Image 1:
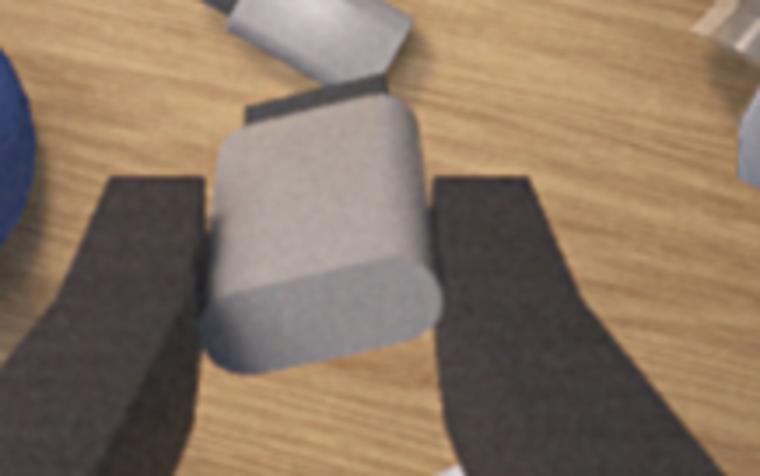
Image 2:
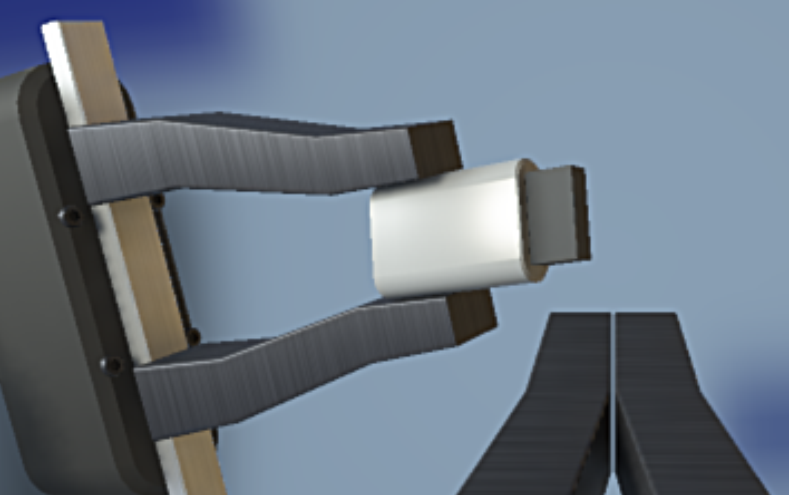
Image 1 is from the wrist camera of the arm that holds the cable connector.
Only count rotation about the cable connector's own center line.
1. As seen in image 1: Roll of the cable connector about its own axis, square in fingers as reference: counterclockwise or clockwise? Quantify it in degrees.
15° counterclockwise
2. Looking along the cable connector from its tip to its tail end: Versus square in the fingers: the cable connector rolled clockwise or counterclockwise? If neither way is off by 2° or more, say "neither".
clockwise
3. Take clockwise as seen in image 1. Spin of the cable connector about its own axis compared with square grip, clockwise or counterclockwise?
counterclockwise
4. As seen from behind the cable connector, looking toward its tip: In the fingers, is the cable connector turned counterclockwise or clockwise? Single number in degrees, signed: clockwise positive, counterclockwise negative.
-15
